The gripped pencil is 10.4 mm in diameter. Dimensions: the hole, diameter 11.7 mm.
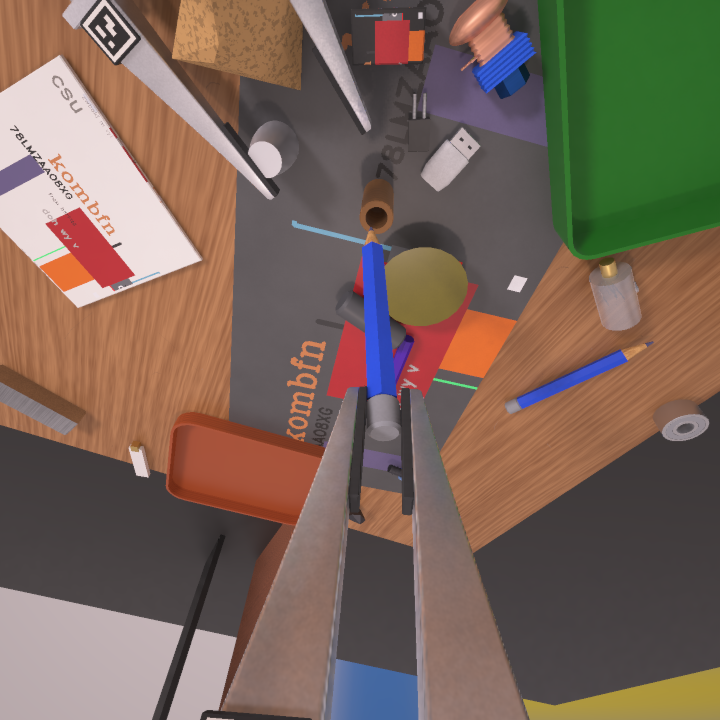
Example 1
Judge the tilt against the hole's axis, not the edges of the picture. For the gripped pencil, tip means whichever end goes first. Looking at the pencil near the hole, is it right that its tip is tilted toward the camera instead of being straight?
Yes

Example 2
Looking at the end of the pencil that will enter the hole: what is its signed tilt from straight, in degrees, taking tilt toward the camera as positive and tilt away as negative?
7°

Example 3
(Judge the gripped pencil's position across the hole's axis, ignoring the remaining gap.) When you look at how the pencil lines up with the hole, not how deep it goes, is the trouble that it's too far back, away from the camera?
No

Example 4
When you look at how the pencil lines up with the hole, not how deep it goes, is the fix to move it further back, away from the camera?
Yes

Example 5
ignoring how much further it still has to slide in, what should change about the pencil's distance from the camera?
make it farther

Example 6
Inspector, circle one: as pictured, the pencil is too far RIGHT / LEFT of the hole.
Left

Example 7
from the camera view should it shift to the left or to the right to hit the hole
to the right

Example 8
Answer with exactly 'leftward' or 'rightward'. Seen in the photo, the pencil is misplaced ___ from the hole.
leftward

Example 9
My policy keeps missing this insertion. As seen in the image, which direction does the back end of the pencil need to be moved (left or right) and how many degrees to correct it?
Left, 5 degrees

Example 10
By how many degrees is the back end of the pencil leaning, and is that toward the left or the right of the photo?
5°, toward the right.

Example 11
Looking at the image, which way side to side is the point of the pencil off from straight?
Left
